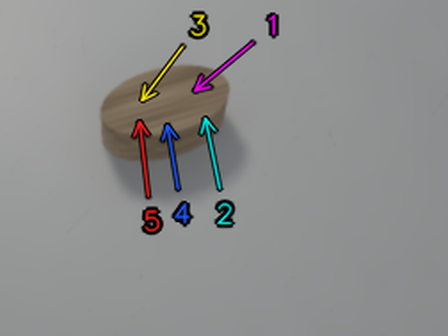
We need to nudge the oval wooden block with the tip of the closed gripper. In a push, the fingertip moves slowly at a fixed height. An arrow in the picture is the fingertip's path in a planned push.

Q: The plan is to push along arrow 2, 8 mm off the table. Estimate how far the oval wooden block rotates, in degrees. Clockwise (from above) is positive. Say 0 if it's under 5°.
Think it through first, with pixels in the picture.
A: The push goes from [219, 189] to [205, 118].
In the picture, it goes mostly up.
The center of mass is at [164, 113].
The push's line passes right of the center of mass.
Pushing up, right of the center of mass, turns it counterclockwise.
Answer: -28
